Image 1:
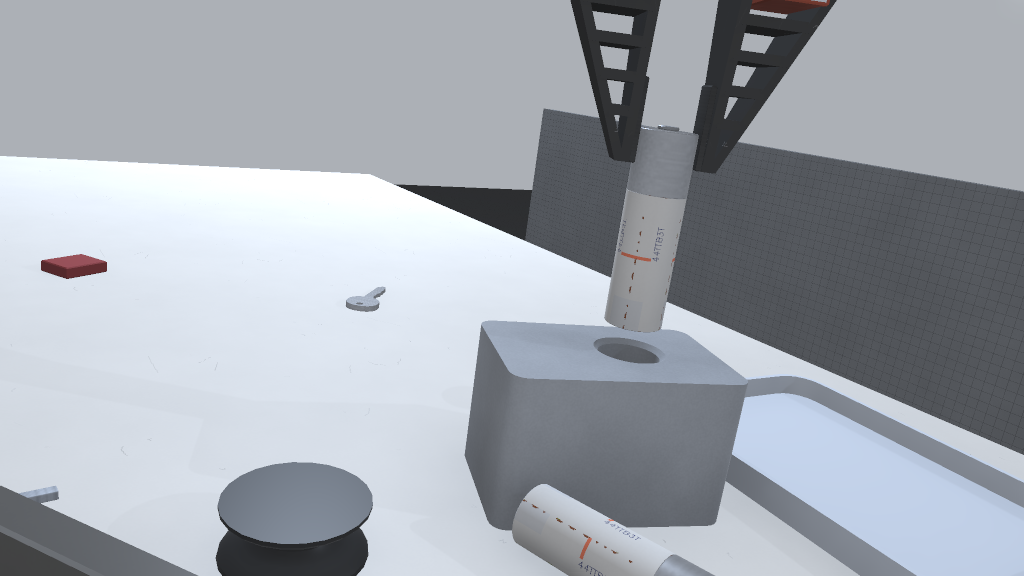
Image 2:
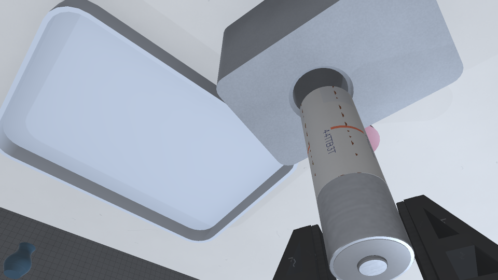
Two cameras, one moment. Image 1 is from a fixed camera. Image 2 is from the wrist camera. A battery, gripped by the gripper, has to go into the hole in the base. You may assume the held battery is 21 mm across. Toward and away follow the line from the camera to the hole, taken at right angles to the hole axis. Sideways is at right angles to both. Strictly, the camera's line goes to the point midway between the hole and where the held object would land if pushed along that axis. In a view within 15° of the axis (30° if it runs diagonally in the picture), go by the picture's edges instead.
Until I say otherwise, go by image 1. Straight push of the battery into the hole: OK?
Yes. It's lined up and straight, so guide it straight in.
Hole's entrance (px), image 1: (629,349)
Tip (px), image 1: (632,323)
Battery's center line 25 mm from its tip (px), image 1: (644,257)
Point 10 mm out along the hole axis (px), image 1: (633,324)
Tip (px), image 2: (326,108)
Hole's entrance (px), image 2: (320,95)
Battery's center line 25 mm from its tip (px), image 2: (338,148)
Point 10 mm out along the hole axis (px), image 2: (324,108)
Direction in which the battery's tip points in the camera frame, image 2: [0.00, -0.61, 0.79]
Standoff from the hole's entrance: 10 mm
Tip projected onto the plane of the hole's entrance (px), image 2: (322,95)
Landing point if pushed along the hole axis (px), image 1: (627,349)
